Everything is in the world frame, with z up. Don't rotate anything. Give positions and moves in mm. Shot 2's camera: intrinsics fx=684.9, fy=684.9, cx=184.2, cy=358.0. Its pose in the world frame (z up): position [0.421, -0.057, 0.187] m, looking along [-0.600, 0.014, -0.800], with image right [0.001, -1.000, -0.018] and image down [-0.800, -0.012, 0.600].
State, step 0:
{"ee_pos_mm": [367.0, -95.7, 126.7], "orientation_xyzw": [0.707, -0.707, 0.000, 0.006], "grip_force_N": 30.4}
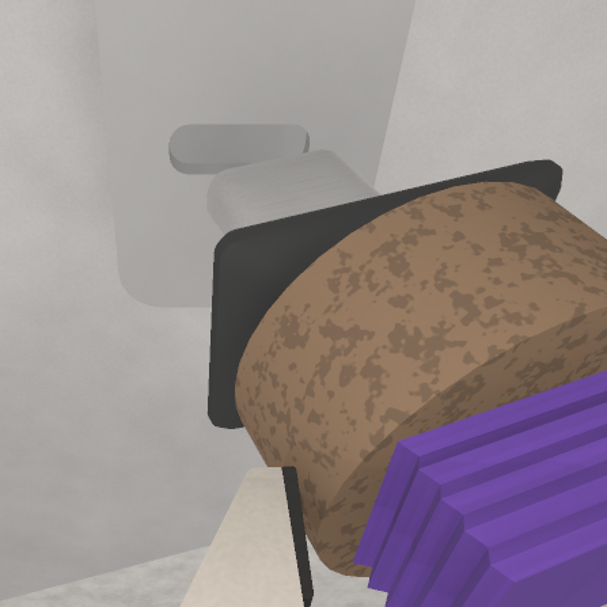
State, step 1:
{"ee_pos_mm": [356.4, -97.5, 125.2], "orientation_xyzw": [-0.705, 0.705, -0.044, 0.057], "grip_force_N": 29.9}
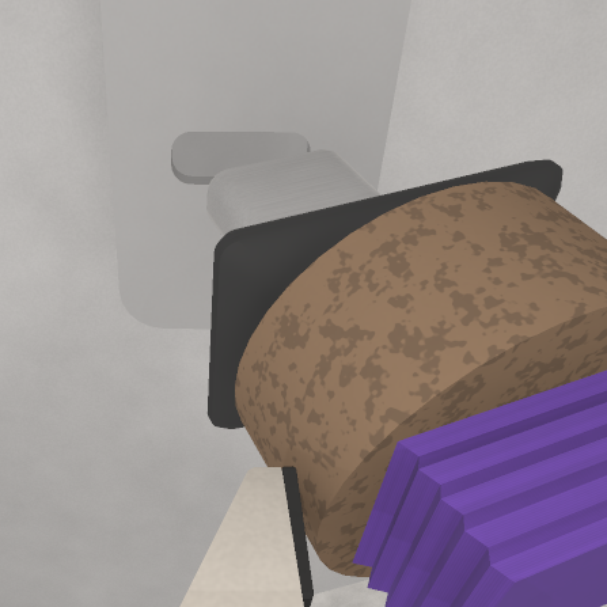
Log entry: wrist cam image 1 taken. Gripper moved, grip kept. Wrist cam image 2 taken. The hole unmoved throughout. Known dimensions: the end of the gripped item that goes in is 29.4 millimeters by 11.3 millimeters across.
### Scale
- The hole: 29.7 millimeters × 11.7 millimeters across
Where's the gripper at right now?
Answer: [356.4, -97.5, 125.2]
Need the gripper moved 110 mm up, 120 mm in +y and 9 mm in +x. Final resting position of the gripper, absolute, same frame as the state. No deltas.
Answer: [365.4, 22.5, 235.2]
